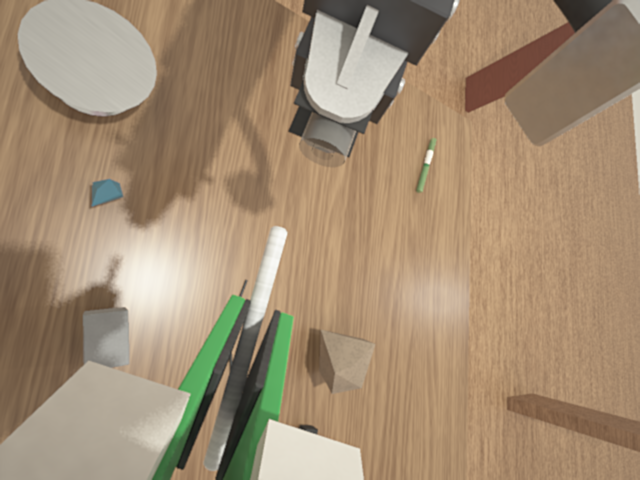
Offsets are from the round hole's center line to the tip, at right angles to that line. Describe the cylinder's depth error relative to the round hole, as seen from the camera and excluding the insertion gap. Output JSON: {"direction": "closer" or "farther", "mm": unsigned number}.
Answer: {"direction": "farther", "mm": 1.6}
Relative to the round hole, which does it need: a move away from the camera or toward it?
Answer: toward
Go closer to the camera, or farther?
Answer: Closer.
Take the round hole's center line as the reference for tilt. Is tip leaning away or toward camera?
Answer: toward
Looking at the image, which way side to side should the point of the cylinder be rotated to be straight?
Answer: Right
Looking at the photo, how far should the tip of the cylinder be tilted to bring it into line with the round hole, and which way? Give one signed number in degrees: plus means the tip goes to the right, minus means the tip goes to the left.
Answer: 6°
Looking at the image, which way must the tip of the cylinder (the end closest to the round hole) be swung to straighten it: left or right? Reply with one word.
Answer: right
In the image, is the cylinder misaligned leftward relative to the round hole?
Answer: Yes
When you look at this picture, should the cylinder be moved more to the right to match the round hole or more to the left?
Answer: right
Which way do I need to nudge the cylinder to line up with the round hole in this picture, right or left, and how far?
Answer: Right, 3.2 mm
